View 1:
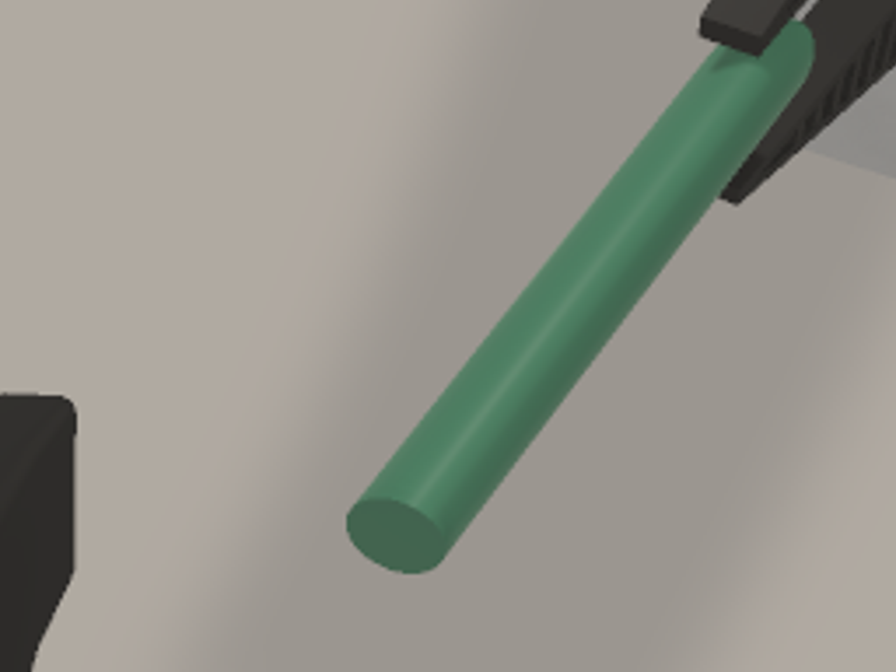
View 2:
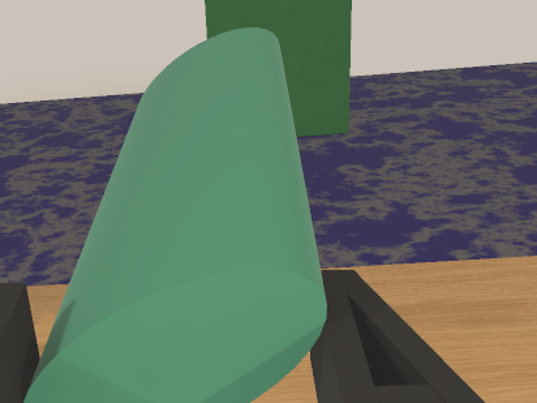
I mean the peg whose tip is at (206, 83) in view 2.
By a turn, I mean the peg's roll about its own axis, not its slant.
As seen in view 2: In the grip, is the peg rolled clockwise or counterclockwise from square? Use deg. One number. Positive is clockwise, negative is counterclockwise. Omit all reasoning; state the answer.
-29
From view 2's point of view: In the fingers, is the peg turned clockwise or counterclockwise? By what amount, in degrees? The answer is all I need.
counterclockwise, 29 degrees
